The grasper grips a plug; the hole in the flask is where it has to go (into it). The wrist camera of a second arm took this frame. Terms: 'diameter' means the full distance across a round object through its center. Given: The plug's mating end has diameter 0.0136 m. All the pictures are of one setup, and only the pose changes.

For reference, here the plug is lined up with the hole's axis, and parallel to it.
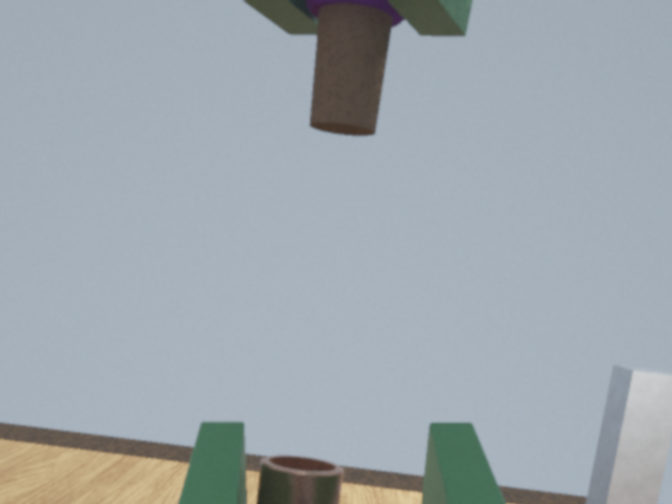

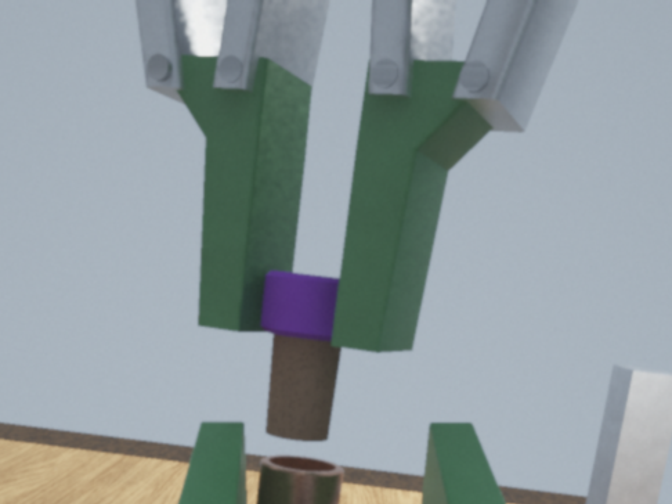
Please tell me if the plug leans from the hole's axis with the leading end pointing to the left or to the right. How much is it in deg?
0°
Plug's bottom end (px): [296, 435]

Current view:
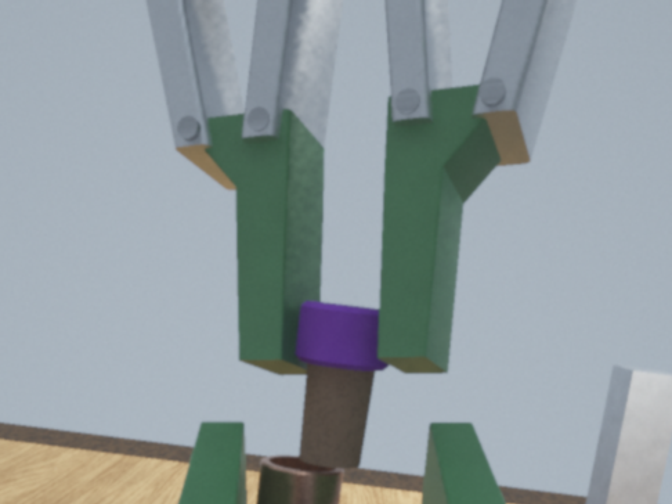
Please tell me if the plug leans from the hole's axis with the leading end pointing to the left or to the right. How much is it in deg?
0°
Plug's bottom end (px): [329, 461]

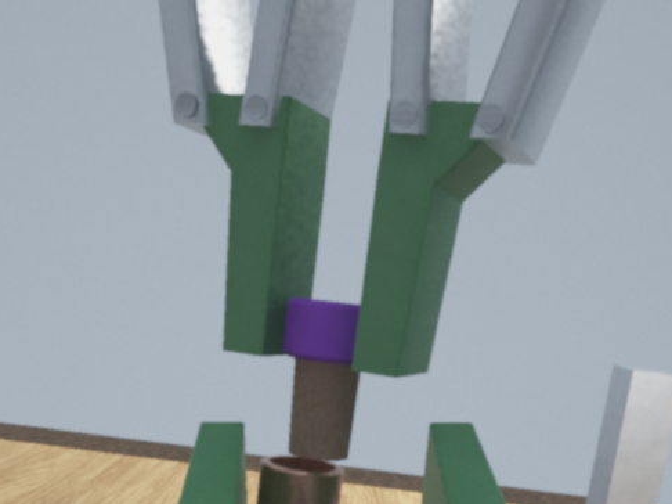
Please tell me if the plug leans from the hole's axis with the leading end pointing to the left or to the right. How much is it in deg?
1° right
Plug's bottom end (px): [318, 454]

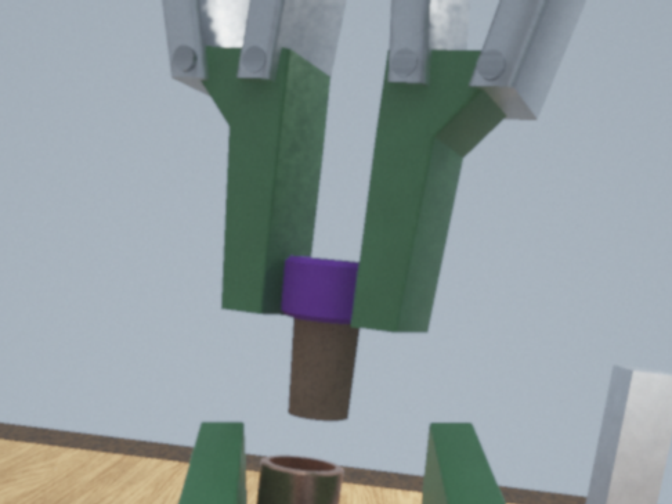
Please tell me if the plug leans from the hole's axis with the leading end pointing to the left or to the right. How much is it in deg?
1° right
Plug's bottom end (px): [318, 414]

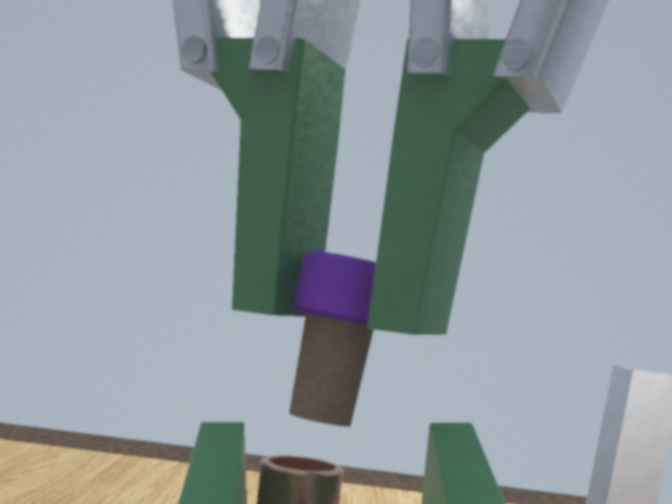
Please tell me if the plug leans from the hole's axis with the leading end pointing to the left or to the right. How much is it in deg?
5° left
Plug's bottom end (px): [319, 419]

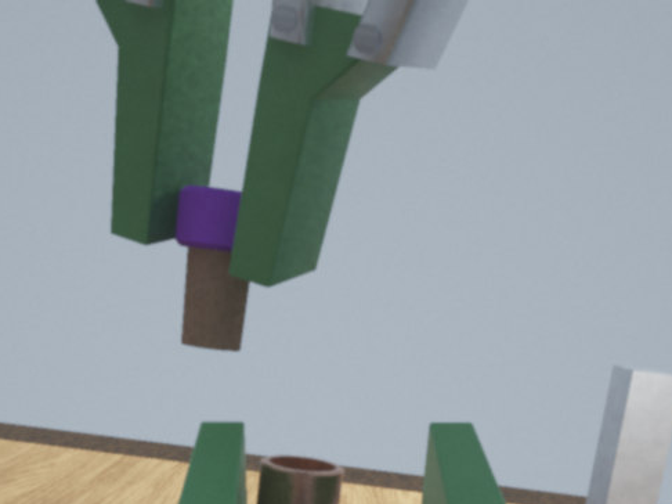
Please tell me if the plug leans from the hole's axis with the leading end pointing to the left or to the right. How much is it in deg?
1° left
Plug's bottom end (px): [210, 346]

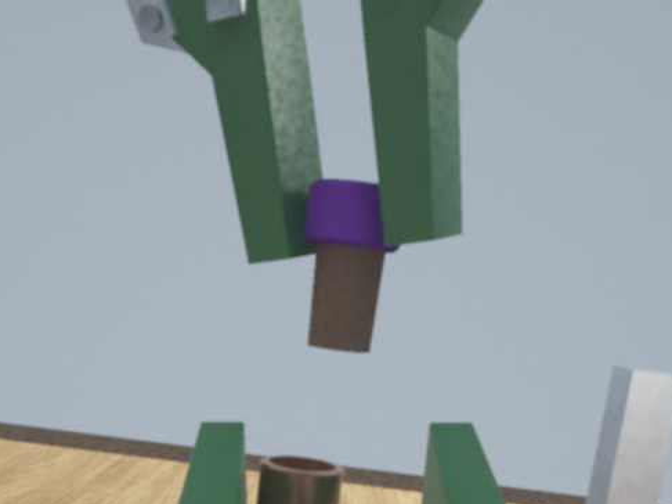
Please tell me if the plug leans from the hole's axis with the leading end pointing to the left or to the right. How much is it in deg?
0°
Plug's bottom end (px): [338, 348]
